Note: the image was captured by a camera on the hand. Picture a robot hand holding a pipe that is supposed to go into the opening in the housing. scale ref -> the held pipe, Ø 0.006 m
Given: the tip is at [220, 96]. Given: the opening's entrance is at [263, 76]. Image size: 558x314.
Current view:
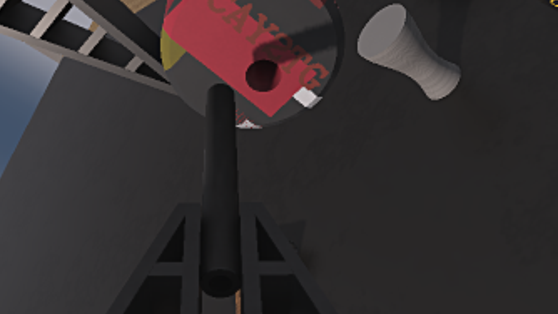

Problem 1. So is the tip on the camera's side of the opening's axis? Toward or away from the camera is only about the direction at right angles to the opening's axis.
Yes
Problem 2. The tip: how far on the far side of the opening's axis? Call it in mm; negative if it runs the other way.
-2.2
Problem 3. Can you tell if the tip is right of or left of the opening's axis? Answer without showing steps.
Left
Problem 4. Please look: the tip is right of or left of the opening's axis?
Left
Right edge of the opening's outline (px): [281, 74]
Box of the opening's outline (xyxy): [245, 59, 281, 92]
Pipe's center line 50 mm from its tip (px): [220, 258]
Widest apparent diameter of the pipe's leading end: 29 px
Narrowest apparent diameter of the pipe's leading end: 25 px
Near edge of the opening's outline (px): [262, 59]
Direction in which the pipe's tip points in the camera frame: [-0.01, -0.56, 0.83]
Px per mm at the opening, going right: 4.4
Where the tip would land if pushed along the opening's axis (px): [220, 69]
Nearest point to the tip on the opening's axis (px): [266, 102]
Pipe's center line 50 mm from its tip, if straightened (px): [220, 258]
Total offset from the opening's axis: 9.9 mm
